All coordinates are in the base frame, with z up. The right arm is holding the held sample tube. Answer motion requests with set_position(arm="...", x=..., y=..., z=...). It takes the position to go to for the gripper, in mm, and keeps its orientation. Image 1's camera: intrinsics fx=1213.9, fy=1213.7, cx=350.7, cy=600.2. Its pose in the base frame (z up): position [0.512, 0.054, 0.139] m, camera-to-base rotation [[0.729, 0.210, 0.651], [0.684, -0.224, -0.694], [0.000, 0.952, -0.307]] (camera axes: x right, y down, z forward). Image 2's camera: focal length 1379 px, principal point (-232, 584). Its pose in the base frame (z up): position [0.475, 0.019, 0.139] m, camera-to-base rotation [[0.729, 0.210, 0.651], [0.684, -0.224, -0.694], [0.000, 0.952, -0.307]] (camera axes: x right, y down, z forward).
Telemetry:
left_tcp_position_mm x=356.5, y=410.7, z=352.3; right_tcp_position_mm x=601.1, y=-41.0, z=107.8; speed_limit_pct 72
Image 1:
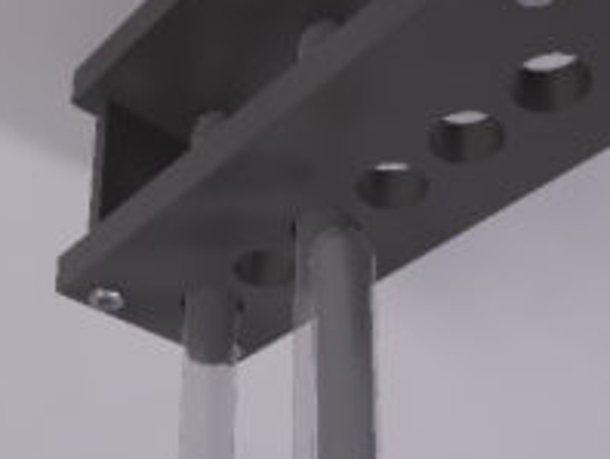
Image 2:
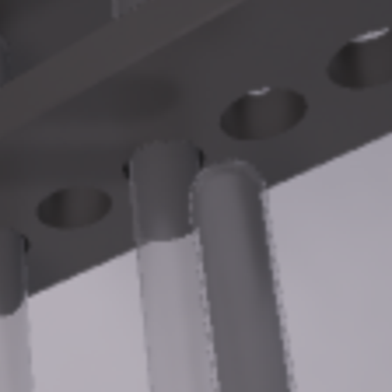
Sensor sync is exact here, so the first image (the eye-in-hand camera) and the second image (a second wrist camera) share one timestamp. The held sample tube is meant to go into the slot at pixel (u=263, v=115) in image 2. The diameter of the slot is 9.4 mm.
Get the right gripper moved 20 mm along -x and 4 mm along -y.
set_position(arm="right", x=581.1, y=-45.0, z=107.8)
